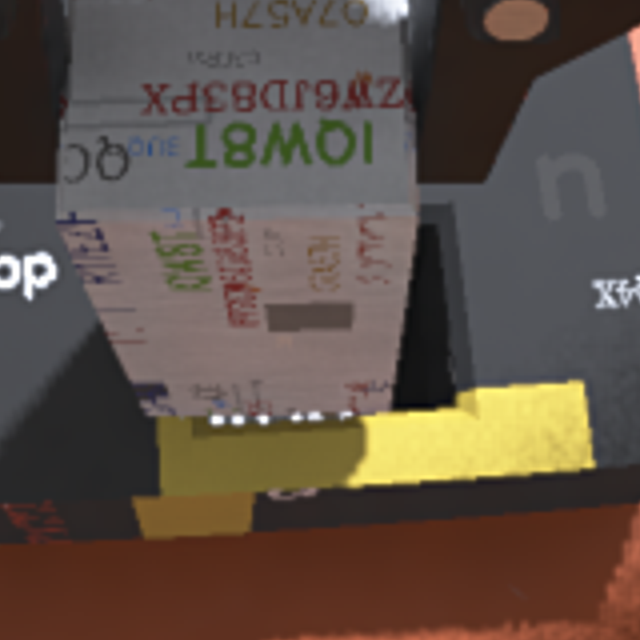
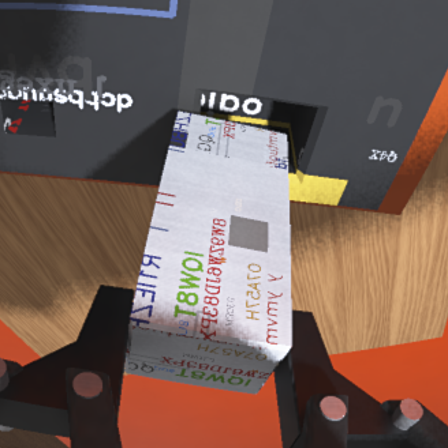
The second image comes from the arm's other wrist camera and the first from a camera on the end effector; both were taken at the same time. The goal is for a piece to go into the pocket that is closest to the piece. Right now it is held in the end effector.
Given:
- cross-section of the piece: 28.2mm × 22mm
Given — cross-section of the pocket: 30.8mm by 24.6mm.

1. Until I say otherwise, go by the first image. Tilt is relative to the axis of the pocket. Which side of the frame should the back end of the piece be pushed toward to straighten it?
Right

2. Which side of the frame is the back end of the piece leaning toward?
Left

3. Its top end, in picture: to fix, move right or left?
right

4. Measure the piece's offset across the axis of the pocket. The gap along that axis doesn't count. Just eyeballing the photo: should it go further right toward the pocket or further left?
It should go further right.

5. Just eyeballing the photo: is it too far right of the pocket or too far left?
It's too far left.

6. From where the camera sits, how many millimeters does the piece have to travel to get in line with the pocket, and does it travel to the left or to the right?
6.9 mm, to the right

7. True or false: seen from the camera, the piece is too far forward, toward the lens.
True

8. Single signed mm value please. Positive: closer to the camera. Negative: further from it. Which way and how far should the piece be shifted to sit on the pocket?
-4.0

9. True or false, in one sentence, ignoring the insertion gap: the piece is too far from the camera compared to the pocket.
False, it is not too far from the camera.

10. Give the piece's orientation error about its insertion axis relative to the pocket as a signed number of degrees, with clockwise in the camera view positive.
4°

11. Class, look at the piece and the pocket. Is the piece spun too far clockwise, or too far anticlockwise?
clockwise
